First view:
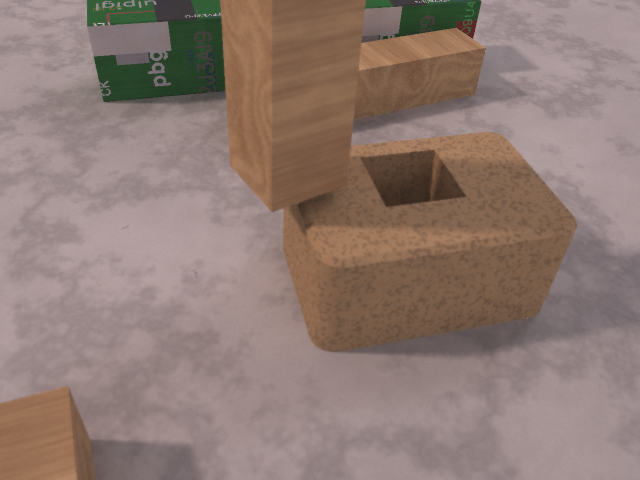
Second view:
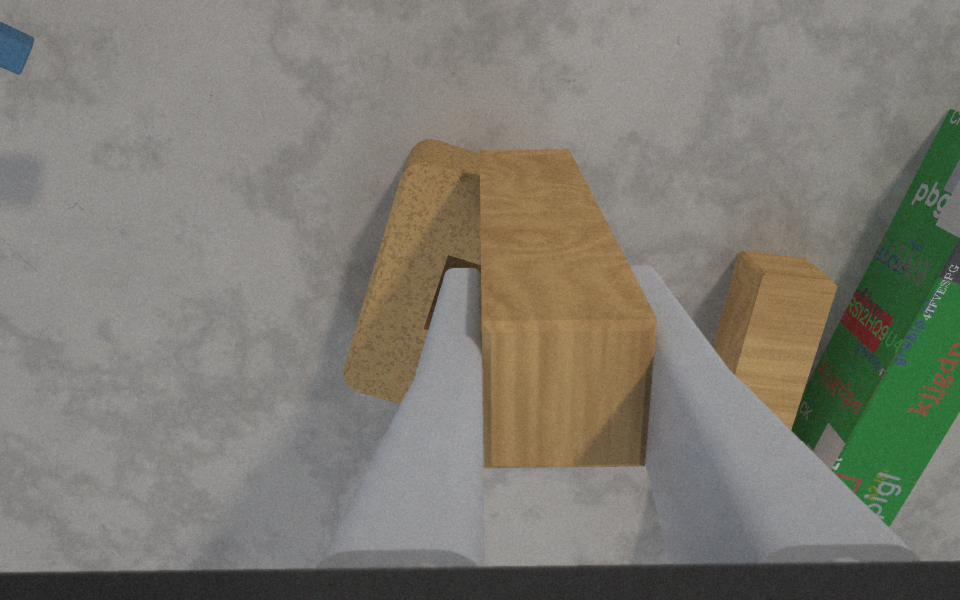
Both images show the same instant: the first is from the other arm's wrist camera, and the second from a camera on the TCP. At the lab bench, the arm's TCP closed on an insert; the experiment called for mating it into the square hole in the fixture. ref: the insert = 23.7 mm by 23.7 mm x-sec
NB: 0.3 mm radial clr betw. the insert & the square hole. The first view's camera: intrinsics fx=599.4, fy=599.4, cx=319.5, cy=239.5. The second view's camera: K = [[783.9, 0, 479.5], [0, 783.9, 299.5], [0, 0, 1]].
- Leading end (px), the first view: (287, 178)
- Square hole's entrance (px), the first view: (411, 176)
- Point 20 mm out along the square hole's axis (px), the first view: (422, 116)
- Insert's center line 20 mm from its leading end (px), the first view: (288, 116)
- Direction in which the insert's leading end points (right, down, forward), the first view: [-0.05, 0.74, 0.67]
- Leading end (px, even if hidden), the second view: (523, 191)
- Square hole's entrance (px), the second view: (475, 304)
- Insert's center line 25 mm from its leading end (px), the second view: (529, 218)
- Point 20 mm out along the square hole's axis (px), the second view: (475, 333)
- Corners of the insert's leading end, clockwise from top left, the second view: (484, 153), (563, 152), (561, 228), (485, 229)
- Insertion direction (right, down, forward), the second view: [0.00, -0.38, 0.93]
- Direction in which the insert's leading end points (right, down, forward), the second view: [0.00, -0.39, 0.92]
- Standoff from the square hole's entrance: 2.8 mm
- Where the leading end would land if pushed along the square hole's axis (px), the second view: (523, 189)
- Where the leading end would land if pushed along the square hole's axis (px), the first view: (287, 187)
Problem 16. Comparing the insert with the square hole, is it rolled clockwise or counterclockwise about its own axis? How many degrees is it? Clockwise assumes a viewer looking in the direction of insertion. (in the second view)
19° counterclockwise
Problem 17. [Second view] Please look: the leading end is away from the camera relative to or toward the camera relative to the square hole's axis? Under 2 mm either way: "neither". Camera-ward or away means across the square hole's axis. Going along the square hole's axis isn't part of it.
Toward
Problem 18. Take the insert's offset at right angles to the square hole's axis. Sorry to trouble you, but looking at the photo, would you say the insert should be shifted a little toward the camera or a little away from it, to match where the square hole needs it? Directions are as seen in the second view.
away
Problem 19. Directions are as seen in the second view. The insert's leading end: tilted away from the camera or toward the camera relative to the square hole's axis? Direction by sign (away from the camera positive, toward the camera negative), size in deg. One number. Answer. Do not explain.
0
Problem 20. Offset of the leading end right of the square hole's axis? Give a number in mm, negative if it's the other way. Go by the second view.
16.3
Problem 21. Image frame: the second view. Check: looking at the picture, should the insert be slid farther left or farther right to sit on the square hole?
Farther left
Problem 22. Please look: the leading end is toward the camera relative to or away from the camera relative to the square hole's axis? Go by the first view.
Toward
